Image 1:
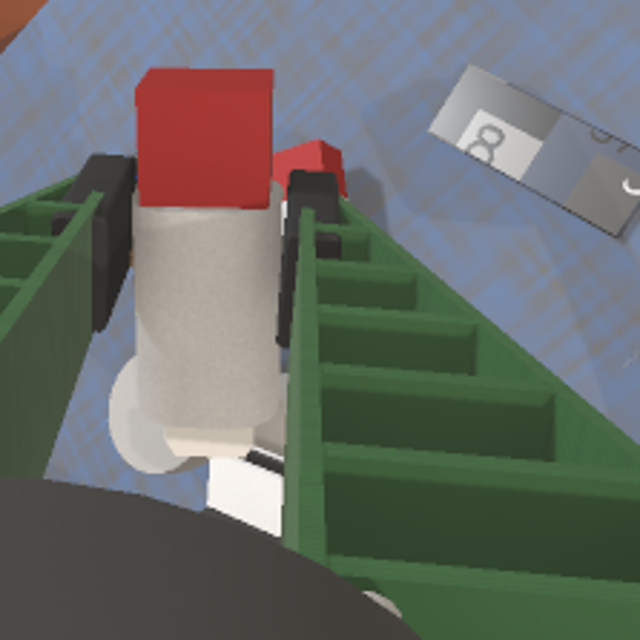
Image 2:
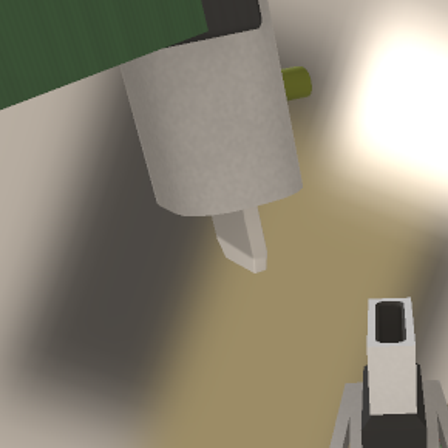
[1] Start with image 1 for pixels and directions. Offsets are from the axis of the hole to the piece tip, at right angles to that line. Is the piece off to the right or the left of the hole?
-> It's off to the left.

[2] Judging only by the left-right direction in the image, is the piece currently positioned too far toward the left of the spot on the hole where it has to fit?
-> Yes

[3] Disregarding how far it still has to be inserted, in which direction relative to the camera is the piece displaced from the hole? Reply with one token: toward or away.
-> toward

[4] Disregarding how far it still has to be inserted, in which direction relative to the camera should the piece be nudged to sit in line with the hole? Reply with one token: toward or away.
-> away

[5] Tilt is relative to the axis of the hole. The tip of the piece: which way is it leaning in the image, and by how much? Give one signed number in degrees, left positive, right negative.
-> -4°

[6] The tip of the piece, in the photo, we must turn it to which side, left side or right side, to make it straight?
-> left

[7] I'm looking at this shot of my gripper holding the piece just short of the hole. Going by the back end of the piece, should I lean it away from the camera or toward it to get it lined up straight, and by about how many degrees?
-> Away from the camera, 5°

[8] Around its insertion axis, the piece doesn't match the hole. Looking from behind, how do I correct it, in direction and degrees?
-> Clockwise by 31°

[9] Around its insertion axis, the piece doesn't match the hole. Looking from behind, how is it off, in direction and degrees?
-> Counter-clockwise by 31°

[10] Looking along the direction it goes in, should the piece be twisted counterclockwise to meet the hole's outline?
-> No.
